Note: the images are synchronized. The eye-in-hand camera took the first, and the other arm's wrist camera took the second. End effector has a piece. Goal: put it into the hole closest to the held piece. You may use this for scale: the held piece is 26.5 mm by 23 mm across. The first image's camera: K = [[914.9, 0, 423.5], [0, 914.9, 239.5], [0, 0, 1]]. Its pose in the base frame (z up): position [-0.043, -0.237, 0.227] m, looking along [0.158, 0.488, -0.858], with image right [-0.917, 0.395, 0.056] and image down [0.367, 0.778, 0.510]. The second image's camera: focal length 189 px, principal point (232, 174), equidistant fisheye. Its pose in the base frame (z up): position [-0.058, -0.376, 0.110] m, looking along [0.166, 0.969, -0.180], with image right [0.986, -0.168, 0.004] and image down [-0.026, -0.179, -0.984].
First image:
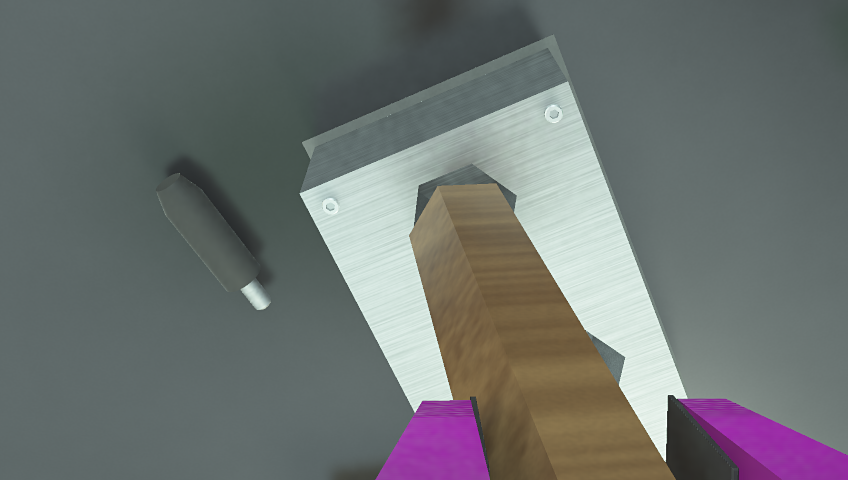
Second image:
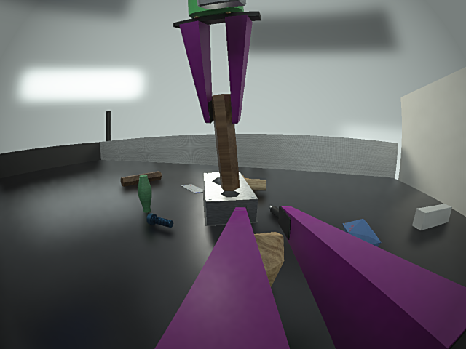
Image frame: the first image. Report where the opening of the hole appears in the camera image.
(464, 216)

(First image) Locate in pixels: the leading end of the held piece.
(465, 230)

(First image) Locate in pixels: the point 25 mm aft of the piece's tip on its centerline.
(484, 273)

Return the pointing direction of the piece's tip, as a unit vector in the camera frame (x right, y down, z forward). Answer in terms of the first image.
[-0.11, -0.36, 0.93]

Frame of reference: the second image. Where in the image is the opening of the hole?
(230, 193)

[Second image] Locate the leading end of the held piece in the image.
(230, 188)

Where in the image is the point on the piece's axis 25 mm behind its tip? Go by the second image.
(228, 170)

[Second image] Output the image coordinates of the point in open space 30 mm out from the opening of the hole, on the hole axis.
(230, 172)

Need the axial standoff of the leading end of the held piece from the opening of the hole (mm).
8.4

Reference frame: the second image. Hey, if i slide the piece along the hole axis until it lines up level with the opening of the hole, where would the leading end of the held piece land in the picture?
(230, 193)

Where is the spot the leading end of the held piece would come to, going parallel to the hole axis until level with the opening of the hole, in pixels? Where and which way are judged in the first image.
(464, 216)

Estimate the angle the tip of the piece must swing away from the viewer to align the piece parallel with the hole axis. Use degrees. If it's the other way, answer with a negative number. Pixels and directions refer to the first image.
-2

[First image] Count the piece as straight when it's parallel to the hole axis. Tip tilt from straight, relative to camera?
2° away from the camera.

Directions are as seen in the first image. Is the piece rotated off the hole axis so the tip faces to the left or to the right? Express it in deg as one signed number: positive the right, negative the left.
-6

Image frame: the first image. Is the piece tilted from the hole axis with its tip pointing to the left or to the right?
left

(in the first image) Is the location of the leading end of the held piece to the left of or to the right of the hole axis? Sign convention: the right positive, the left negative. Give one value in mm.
0.0

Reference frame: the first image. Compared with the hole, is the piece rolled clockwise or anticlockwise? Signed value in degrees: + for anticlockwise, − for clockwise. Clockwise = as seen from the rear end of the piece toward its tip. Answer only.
-23

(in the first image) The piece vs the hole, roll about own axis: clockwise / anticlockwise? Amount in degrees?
23 deg clockwise
